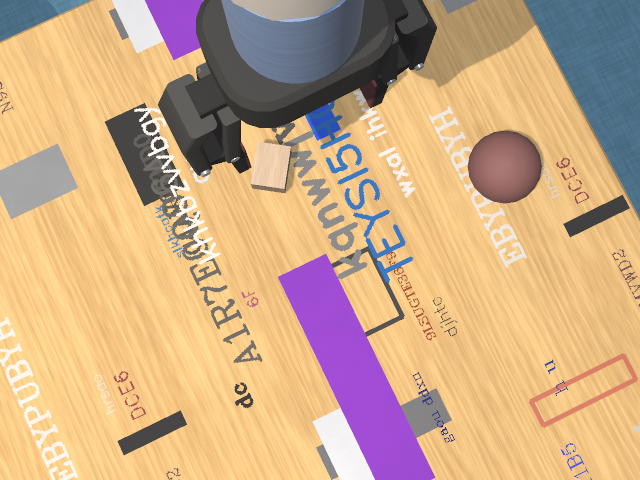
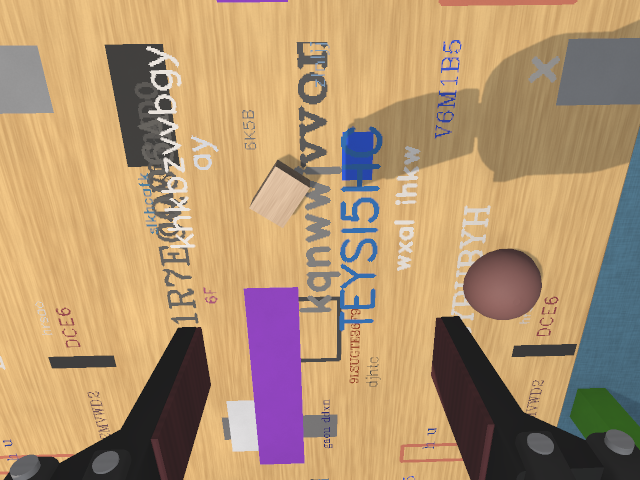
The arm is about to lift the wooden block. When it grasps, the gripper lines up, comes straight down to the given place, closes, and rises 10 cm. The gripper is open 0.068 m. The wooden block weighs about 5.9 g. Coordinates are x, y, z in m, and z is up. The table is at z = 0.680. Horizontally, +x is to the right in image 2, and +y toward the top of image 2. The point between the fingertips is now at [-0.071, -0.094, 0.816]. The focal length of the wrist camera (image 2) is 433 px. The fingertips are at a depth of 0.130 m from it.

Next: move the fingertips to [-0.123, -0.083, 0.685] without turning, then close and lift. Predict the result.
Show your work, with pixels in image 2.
Open fingertips: [163, 191] and [283, 187]
Their height above the table: 0.005 m
Way in: a finger hits the wooden block at [281, 174].
Answer: A finger hits the wooden block on the way in.

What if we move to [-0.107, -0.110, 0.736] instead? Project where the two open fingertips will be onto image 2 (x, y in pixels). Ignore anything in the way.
[170, 277] and [312, 271]

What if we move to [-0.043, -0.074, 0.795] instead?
[302, 264] and [508, 256]
